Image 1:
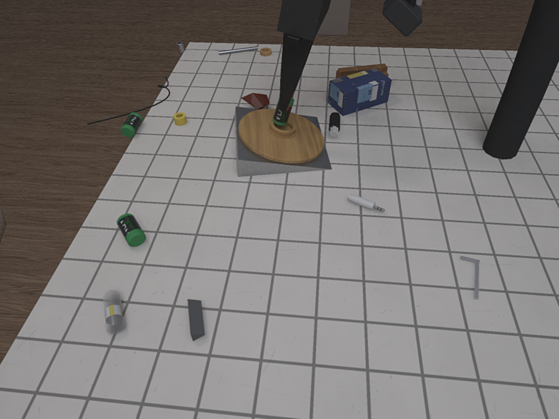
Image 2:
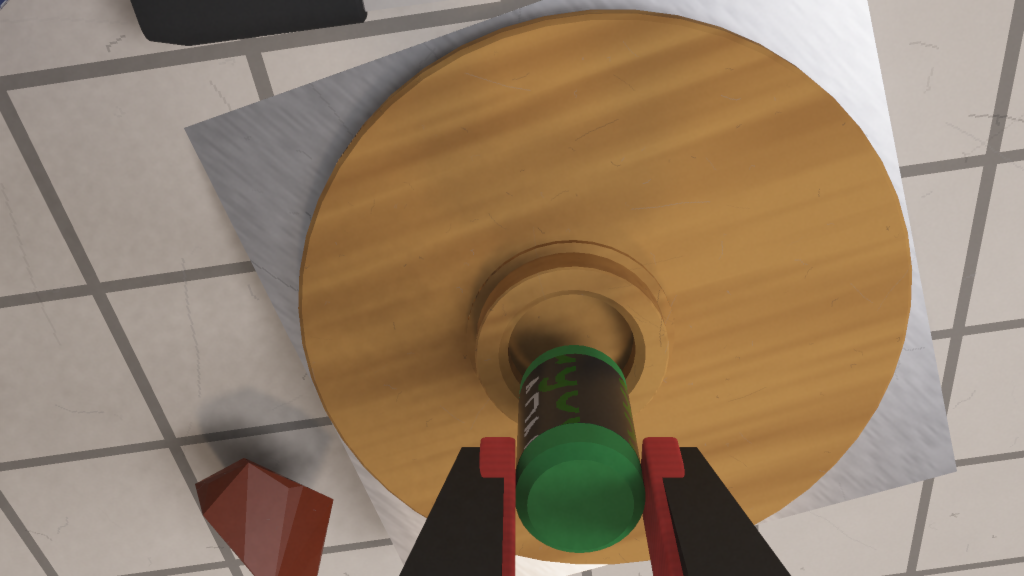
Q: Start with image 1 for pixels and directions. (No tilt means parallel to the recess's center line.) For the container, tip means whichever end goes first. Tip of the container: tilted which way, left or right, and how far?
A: 3° to the left

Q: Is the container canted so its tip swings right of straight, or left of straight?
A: Left

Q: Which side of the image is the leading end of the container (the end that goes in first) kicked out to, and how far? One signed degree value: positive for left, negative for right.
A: 3°

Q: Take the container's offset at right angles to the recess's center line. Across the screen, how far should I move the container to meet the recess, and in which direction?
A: 6 mm to the right

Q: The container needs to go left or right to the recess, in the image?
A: Right
